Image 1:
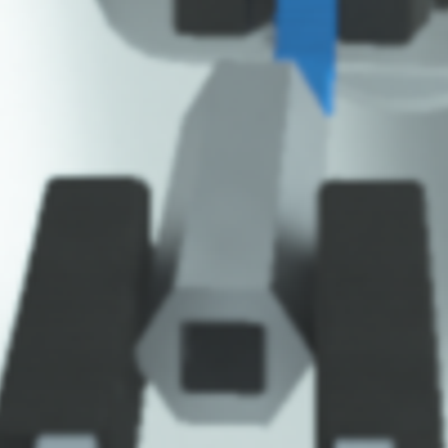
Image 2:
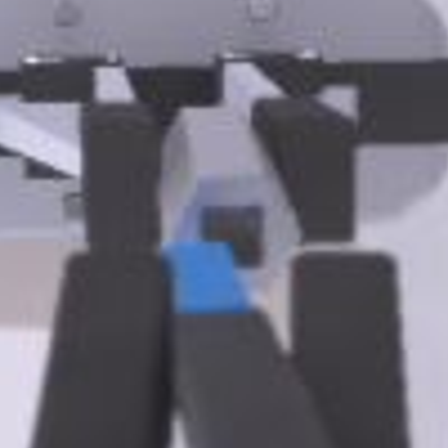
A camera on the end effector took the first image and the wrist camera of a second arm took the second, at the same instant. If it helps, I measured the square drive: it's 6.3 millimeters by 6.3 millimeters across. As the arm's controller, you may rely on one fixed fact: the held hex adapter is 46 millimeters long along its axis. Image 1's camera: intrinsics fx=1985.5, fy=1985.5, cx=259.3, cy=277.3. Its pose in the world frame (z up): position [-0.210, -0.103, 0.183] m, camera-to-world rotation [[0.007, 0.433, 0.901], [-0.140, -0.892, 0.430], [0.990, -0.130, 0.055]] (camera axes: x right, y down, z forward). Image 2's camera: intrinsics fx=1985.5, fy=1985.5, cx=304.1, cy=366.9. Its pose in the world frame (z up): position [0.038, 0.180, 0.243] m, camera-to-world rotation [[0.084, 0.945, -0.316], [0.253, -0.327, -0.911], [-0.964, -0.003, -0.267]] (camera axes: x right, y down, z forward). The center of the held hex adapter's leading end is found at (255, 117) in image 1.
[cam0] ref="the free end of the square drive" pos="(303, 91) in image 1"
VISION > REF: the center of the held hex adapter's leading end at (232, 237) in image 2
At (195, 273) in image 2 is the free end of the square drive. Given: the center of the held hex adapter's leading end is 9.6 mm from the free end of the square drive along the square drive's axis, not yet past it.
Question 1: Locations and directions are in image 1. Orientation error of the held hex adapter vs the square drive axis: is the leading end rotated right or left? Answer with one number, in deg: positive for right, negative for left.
1
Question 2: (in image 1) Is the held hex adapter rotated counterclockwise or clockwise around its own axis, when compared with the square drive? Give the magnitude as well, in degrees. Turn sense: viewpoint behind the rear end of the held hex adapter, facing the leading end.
2° counterclockwise
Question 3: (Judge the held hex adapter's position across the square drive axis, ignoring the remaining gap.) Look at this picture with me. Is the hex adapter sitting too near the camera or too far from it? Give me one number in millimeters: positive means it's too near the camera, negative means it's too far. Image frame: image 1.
+1.7 mm
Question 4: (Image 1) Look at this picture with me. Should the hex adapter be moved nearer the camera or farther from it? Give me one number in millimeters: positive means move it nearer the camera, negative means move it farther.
-1.7 mm
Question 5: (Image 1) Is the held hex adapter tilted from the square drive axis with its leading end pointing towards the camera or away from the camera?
Away
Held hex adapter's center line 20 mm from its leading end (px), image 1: (243, 210)
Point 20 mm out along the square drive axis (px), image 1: (300, 188)
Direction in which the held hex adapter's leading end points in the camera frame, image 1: [0.05, -0.48, 0.87]
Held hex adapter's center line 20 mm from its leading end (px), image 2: (222, 197)
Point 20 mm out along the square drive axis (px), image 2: (184, 240)
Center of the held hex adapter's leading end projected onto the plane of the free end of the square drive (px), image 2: (240, 252)
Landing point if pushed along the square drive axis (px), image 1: (259, 74)
